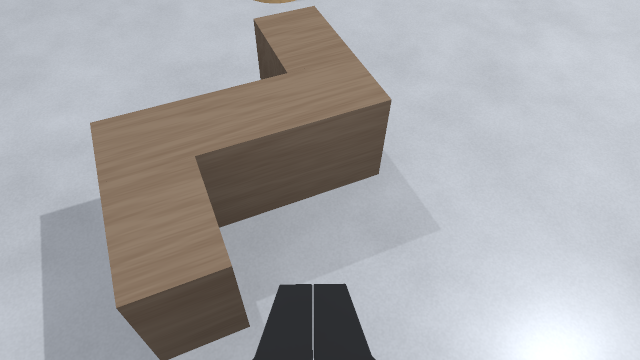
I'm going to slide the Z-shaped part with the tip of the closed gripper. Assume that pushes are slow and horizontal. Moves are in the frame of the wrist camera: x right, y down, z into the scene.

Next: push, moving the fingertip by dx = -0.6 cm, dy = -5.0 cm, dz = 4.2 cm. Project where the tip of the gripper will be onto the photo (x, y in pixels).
(296, 112)

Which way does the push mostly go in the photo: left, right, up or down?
up

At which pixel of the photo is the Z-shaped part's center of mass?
(251, 151)

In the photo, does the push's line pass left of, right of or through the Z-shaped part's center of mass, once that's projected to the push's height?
Right of it

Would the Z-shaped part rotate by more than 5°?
Yes
